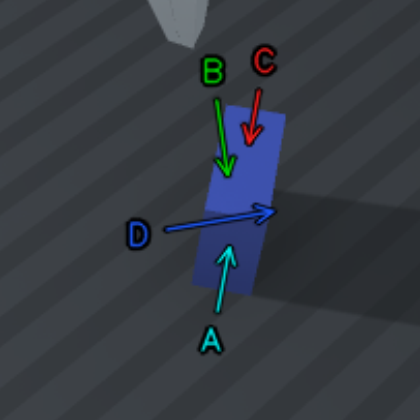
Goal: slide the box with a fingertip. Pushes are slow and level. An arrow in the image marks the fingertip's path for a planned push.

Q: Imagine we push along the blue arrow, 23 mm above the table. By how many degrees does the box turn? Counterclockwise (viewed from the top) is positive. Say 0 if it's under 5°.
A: 48
